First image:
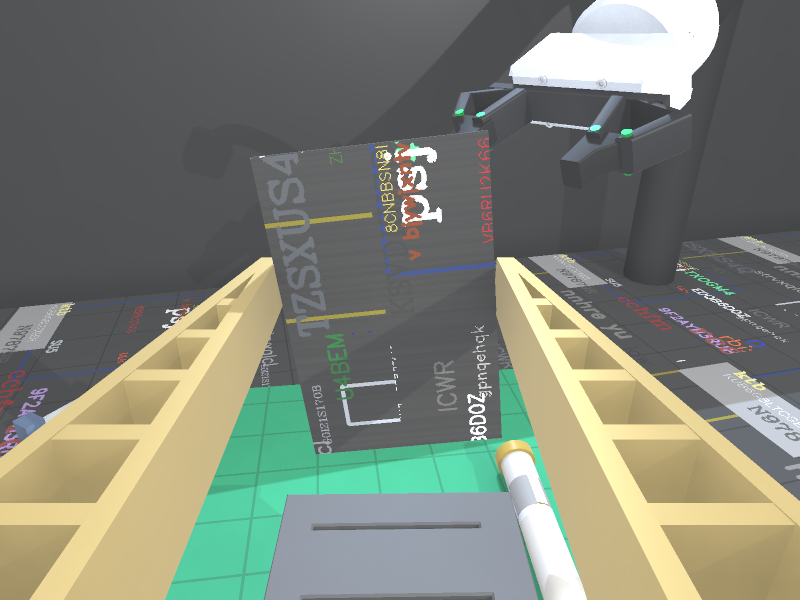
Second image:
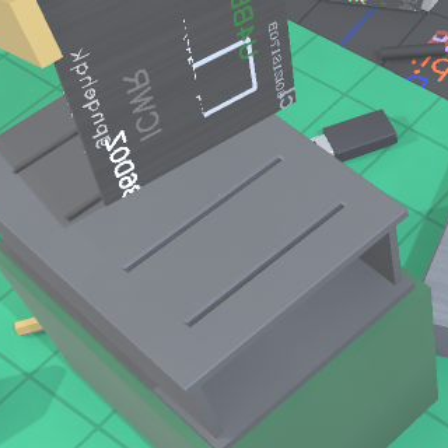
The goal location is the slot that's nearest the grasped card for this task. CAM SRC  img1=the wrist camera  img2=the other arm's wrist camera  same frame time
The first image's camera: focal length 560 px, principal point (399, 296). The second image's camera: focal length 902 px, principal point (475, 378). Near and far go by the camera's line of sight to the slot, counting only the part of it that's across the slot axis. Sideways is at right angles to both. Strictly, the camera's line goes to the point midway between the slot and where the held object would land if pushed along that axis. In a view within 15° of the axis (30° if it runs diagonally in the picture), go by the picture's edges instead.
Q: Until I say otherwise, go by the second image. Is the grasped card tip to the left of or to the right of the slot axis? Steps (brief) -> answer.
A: Leading end at (205, 150), slot at (268, 260)
Gap along the axis ≈ 38.7 mm
Pushed straight in, it lands at (242, 254)
Its miss has a component of 23.2 px to the left
Scale that way ≈ 3.78 px/mm
Offset = 23.2 / 3.78 = 6.1 mm
Answer: left

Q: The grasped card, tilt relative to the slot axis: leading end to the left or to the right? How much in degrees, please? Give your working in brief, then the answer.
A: Leading end at (205, 150)
30 mm back along its center line: (181, 36)
If it were straight, that would be at (168, 44)
The difference has a component of 14.6 px to the right
At about 4.98 px/mm, that's 14.6 / 4.98 = 2.9 mm
Its tail end leans asin(2.9 / 30) = 6° that way, so its leading end points to the left
Answer: left, 6 deg

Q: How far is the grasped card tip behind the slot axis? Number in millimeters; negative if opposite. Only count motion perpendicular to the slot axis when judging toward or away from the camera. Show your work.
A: The second image: leading end at (205, 150), slot at (268, 260)
The first image: leading end at (408, 445), slot at (396, 525)
Let g be the gap along the axis, d the offset away from the second image's camera, and s the offset to the right in the second image
s ≈ -6.2 mm
In the second image it looks 28.1 mm out along the axis: 0.64 g + 0.77 d + 0.01 s = 28.1
In the first image it looks 21.4 mm out along the axis: 0.68 g - 0.65 d + 0.32 s = 21.4
Solving: g = 38.6 mm, d = 4.5 mm
Answer: 4.5

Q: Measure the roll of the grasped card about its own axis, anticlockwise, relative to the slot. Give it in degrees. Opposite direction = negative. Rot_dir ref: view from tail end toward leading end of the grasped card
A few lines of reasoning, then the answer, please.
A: Across its leading end, its midline runs from (110, 203) to (290, 103)
Matched to the slot, that would run from (111, 204) to (289, 103)
So it's rolled about 1° clockwise
Answer: -1

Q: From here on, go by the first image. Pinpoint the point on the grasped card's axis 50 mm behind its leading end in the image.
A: (387, 289)

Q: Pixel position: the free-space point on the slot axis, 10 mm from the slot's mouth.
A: (396, 502)

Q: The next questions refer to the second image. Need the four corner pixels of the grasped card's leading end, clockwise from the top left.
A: (109, 202), (289, 103), (291, 104), (111, 204)

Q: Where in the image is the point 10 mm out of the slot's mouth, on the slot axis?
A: (261, 236)

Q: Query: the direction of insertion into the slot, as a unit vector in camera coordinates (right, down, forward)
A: [0.00, 0.51, 0.86]

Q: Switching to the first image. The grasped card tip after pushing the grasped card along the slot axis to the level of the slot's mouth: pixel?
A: (407, 542)
